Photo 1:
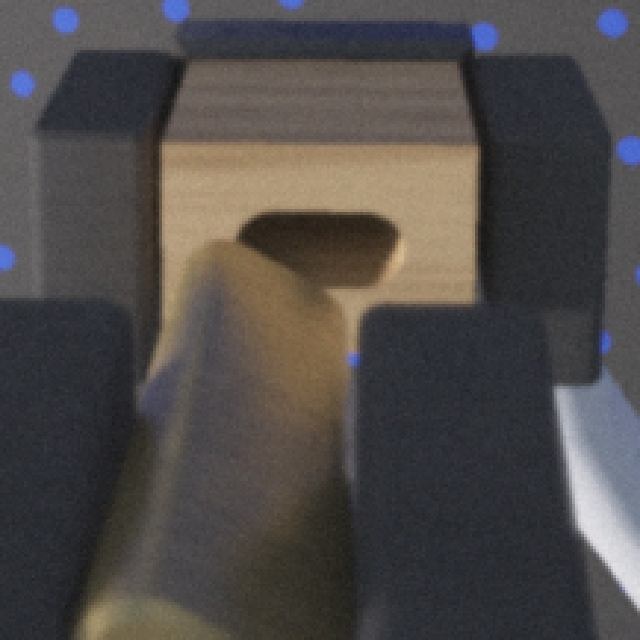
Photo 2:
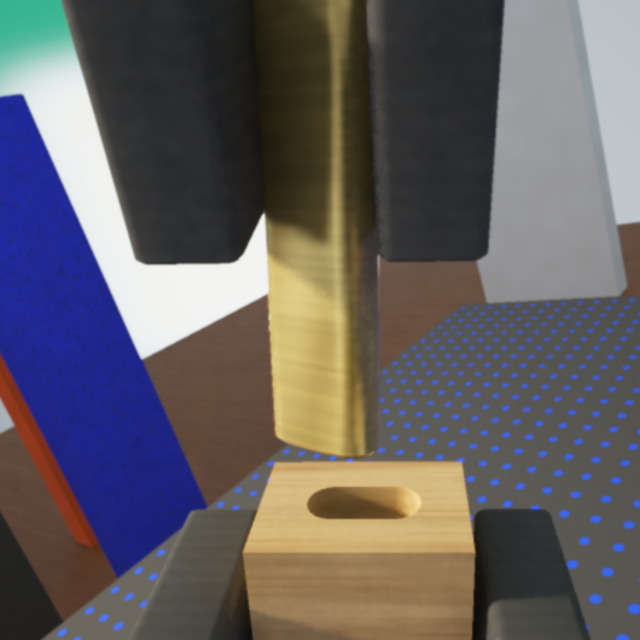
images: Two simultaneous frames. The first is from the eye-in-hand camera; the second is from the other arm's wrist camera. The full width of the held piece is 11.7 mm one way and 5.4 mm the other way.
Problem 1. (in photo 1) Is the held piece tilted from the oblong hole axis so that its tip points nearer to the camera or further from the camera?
further

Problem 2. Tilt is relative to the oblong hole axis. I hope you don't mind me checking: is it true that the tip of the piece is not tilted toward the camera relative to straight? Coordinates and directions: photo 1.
Yes

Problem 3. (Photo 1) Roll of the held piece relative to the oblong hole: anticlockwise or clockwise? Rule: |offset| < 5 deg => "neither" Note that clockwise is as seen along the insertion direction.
clockwise

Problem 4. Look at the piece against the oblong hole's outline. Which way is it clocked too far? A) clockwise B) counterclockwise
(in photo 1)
A

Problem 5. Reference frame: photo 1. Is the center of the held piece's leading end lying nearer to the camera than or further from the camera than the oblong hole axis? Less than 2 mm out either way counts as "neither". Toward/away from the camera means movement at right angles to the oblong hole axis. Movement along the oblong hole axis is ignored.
neither

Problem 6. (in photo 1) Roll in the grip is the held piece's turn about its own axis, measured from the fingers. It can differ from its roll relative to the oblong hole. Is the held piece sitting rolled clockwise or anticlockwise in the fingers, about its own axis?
clockwise
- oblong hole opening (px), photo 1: [319, 250]
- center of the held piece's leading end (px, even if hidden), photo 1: [264, 300]
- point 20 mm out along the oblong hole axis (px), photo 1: [313, 396]
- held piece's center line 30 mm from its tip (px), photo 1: [235, 531]
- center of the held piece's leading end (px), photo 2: [327, 442]
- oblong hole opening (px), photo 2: [363, 502]
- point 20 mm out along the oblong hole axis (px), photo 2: [357, 323]
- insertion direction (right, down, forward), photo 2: [0.01, 0.94, 0.34]
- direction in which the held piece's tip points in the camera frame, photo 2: [0.00, 0.97, 0.25]
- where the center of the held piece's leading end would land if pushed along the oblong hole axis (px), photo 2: [330, 503]
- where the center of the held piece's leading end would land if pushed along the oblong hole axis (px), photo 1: [269, 253]

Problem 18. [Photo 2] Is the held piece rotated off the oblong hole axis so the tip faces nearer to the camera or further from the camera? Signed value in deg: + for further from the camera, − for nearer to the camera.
-6

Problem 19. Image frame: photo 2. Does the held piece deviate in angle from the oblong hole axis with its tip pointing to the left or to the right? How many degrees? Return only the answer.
left, 1 deg
